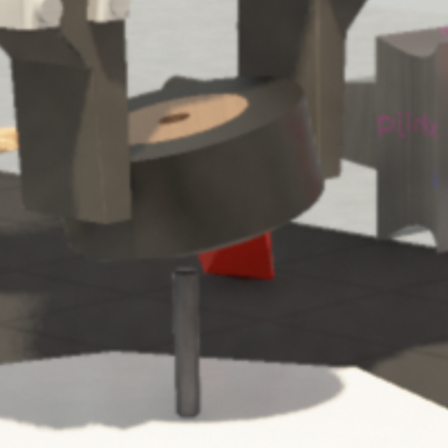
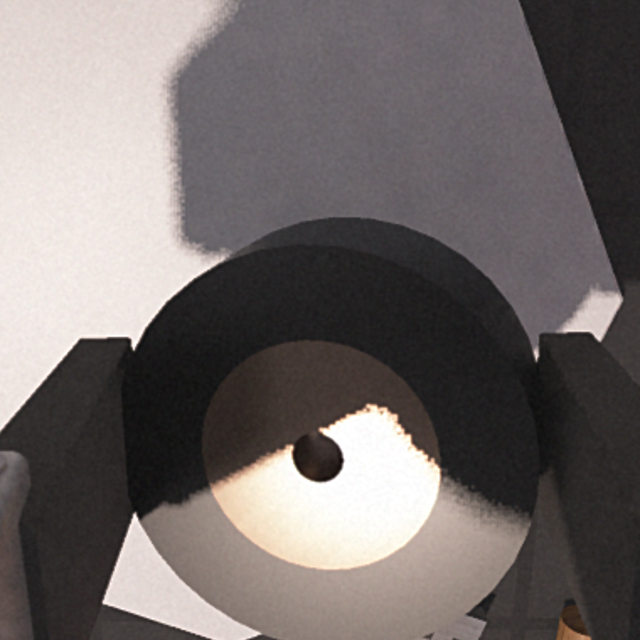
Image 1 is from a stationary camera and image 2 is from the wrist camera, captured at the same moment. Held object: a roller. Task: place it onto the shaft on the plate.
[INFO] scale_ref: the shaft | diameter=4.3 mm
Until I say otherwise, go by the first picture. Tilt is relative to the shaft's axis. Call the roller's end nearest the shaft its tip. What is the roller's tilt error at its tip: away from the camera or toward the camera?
The tip is off by 6° away from the camera.
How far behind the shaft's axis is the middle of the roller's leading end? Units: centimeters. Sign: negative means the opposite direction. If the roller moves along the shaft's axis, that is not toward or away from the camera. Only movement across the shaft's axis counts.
0.23
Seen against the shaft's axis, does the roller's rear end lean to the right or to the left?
Left
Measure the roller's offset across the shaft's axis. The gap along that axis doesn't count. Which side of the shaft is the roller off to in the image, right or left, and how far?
Right, 2.4 mm
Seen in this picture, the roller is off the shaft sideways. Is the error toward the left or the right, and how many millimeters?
Toward the right, 2.4 mm
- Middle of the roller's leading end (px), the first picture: (198, 215)
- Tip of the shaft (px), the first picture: (185, 269)
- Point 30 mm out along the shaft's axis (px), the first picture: (182, 96)
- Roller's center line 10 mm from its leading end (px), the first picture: (184, 161)
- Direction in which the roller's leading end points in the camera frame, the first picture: [0.17, 0.92, 0.36]
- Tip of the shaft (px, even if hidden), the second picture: (325, 371)
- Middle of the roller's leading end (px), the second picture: (352, 401)
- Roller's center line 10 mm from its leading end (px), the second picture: (334, 431)
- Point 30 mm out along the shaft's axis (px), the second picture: (324, 488)
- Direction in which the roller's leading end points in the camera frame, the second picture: [0.23, -0.26, 0.94]
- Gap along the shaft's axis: 0.89 cm
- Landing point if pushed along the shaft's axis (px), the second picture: (351, 372)
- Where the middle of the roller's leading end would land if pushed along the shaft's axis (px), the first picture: (199, 266)
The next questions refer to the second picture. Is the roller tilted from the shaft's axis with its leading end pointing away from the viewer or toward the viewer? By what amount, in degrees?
5 deg away
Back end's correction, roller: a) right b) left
a
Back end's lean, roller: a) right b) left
b
